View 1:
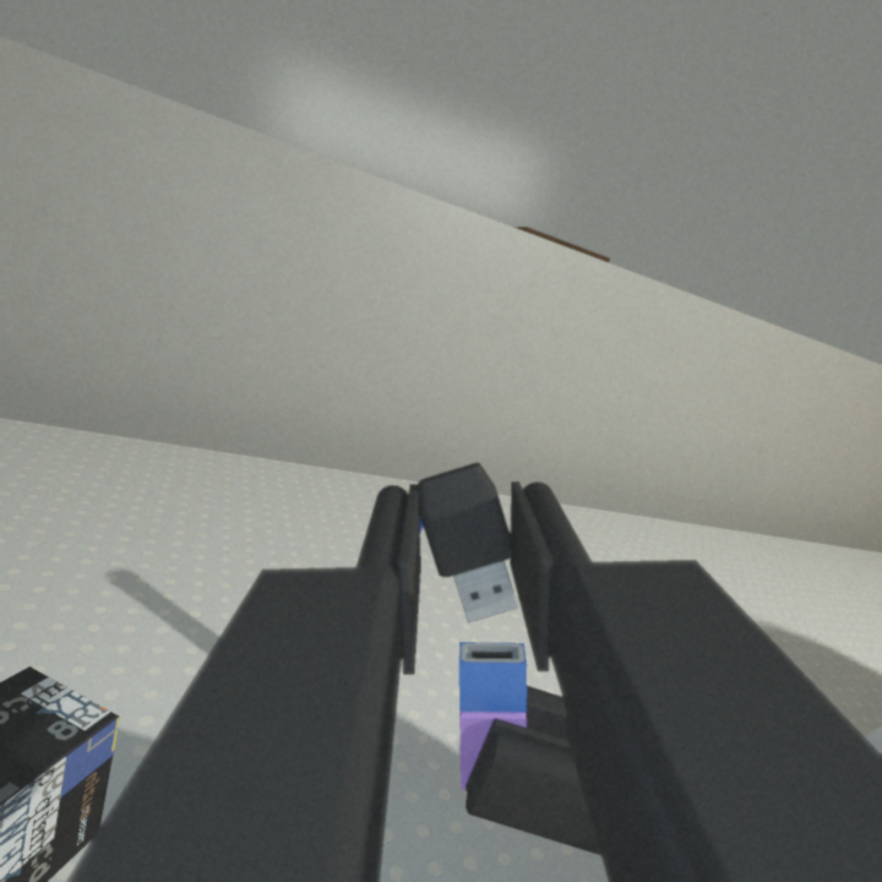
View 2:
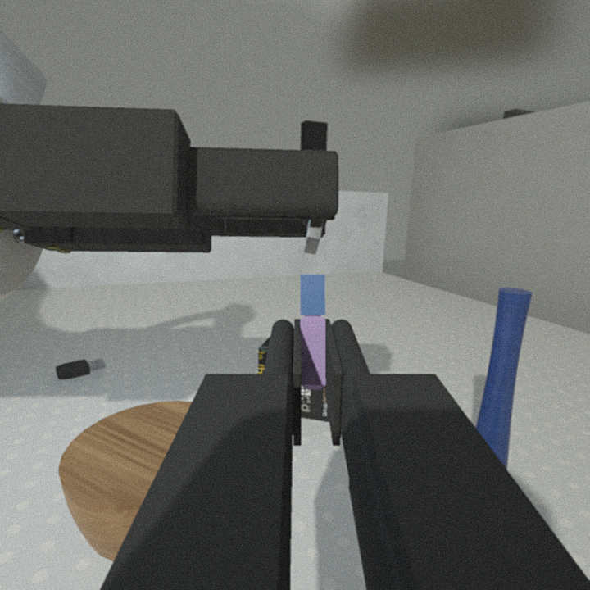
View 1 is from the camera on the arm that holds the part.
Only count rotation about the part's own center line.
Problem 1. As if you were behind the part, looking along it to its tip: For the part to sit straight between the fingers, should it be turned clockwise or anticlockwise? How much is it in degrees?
1° anticlockwise
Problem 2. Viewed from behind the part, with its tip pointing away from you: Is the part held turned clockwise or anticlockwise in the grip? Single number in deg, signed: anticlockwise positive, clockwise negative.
-1
